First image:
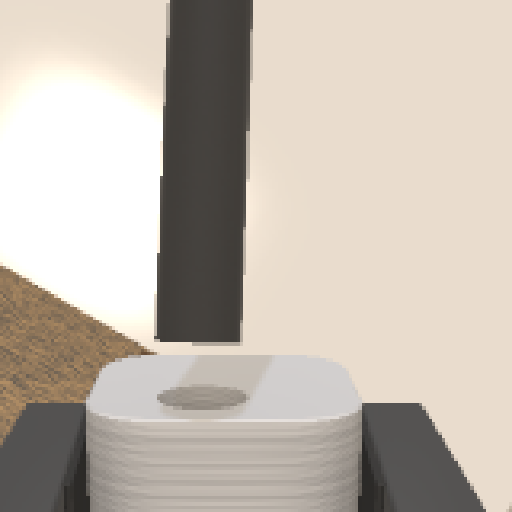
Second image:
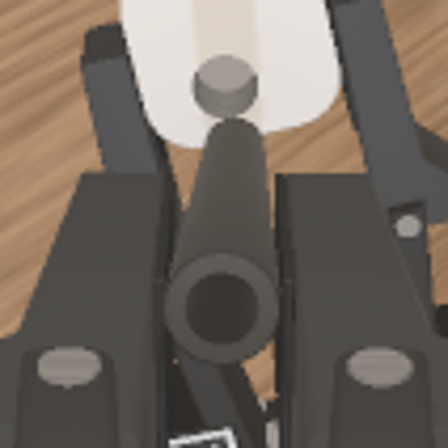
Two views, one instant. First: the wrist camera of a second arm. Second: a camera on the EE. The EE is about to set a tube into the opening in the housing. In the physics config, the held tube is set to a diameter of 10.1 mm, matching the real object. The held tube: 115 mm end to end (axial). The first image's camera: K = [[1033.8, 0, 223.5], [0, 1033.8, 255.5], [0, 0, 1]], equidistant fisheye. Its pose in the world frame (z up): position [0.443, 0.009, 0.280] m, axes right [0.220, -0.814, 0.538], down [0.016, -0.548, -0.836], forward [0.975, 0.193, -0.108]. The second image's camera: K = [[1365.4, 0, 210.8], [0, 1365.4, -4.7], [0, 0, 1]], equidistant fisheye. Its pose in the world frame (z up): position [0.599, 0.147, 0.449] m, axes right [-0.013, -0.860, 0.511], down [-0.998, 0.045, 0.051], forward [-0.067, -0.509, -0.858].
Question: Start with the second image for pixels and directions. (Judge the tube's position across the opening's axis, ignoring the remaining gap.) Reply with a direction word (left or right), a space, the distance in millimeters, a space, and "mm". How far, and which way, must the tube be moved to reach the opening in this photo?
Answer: left 1.6 mm

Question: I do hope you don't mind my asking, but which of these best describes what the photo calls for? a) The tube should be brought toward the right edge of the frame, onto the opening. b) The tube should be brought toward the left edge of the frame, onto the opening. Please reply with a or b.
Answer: b

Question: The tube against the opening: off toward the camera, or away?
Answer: away

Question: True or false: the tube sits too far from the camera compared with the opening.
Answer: True

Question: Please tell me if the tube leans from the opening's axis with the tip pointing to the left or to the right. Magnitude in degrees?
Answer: 1° right

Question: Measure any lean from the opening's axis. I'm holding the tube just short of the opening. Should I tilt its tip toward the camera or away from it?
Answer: Toward the camera.

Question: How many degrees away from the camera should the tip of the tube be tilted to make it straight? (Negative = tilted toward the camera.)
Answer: -12°
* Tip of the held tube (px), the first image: (197, 342)
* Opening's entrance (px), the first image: (202, 397)
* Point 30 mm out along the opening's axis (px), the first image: (201, 155)
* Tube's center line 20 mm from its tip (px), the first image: (204, 170)
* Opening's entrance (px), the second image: (225, 87)
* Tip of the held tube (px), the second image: (234, 147)
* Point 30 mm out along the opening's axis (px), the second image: (224, 141)
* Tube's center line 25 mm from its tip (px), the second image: (232, 166)
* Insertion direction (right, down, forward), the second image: [0.01, -0.21, 0.98]
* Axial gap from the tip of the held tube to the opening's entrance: 8.8 mm
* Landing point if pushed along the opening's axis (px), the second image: (234, 131)
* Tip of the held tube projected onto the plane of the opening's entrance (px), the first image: (198, 415)
